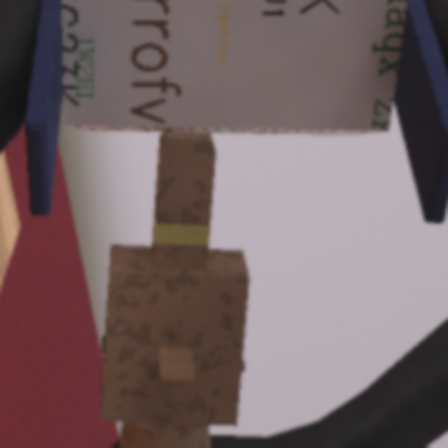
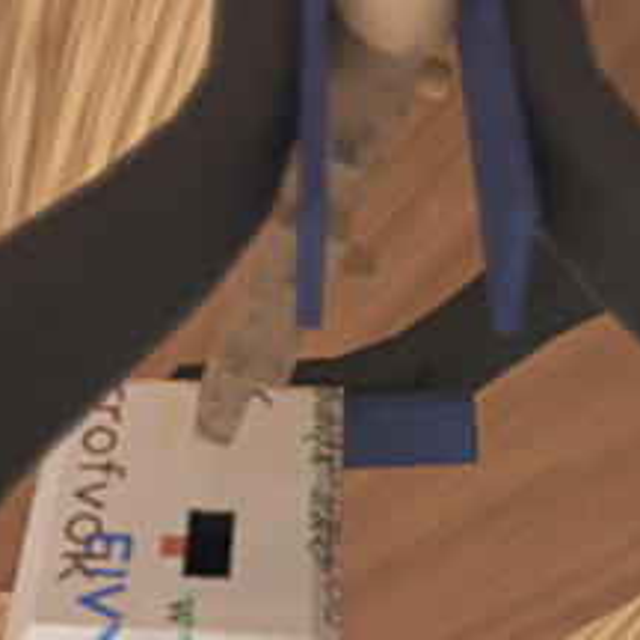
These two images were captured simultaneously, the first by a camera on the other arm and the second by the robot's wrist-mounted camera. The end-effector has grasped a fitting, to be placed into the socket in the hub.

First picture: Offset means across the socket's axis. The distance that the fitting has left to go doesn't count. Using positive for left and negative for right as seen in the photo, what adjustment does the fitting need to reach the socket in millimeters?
-6.6 mm
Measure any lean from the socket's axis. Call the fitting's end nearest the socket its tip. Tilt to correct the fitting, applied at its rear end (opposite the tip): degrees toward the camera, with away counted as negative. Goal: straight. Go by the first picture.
-16°
